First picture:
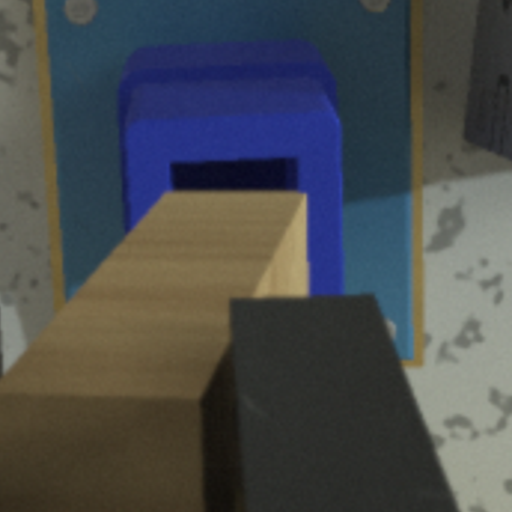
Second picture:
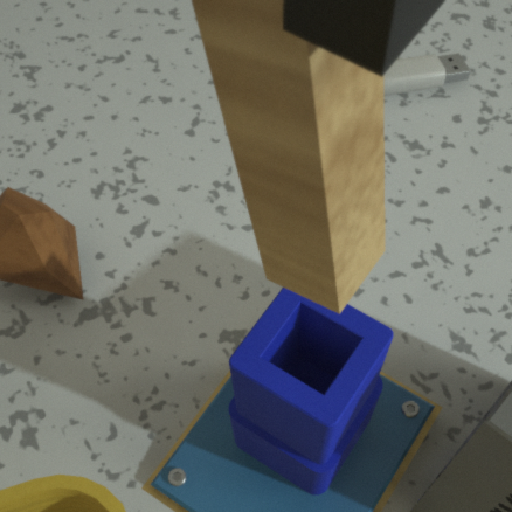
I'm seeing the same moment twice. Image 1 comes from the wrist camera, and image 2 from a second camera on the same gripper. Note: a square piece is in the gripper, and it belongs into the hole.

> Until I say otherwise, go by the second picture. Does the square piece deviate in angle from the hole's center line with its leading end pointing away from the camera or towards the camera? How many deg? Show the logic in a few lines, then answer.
Leading end at (325, 264)
30 mm back along its center line: (307, 127)
If it were straight, that would be at (341, 142)
The difference has a component of 14.1 px away from the camera
At about 5.89 px/mm, that's 14.1 / 5.89 = 2.4 mm
Its back end leans asin(2.4 / 30) = 5° that way, so its leading end points towards the camera
Answer: 5 degrees towards
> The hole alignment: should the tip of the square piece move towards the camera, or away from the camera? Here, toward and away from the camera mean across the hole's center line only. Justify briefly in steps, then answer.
The second picture: leading end at (325, 264), hole at (312, 346)
The first picture: leading end at (237, 261), hole at (235, 222)
Let g be the gap along the axis, d the offset away from the second picture's camera, and s the offset to the right in the second picture
s ≈ 0.7 mm
In the second picture it looks 14.2 mm out along the axis: 0.42 g + 0.91 d - 0.01 s = 14.2
In the first picture it looks 4.0 mm out along the axis: 0.23 g - 0.9 d - 0.36 s = 4.0
Solving: g = 28.4 mm, d = 2.5 mm
Answer: towards
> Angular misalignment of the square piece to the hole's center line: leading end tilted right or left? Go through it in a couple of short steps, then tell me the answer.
Leading end at (325, 264)
30 mm back along its center line: (307, 127)
If it were straight, that would be at (341, 142)
The difference has a component of 35.7 px left
At about 7.6 px/mm, that's 35.7 / 7.6 = 4.7 mm
Its back end leans asin(4.7 / 30) = 9° that way, so its leading end points right
Answer: right
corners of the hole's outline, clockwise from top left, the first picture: (169, 163), (296, 157), (300, 280), (175, 286)
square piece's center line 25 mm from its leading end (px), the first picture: (196, 329)
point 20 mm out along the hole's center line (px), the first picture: (240, 264)
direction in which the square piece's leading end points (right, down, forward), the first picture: [0.18, -0.28, 0.94]
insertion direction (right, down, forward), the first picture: [0.00, -0.28, 0.96]
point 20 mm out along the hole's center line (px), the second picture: (317, 300)
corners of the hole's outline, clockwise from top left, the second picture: (300, 302), (362, 337), (323, 394), (260, 356)
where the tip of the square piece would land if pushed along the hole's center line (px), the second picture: (316, 336)
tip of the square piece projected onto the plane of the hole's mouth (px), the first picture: (231, 202)
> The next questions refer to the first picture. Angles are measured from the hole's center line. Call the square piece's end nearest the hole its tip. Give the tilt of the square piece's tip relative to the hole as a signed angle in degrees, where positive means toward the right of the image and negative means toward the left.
+10°
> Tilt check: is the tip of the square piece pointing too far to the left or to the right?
right
